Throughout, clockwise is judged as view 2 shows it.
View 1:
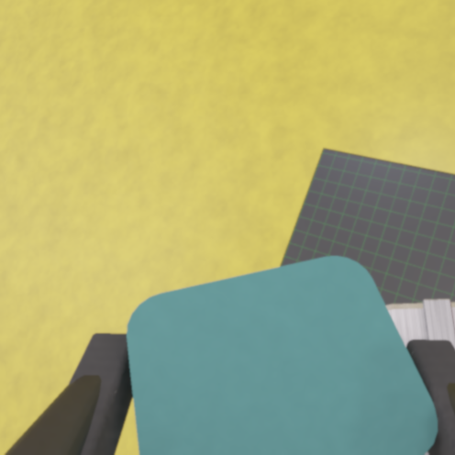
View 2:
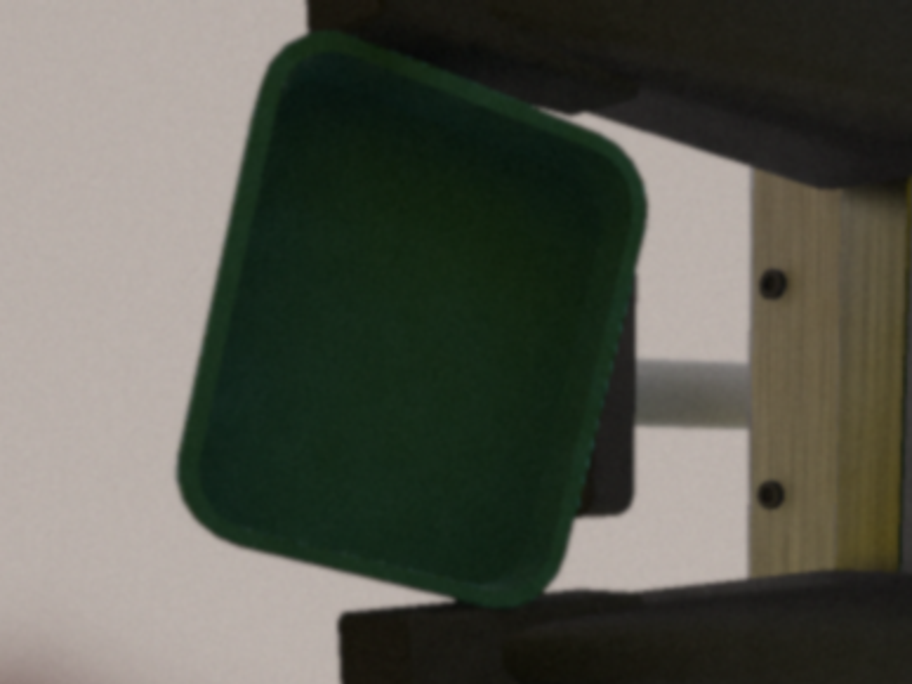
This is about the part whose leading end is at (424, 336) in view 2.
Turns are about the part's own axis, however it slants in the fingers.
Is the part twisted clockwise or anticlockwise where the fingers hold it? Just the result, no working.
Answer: Clockwise
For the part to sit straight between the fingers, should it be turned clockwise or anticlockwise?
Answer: Anticlockwise
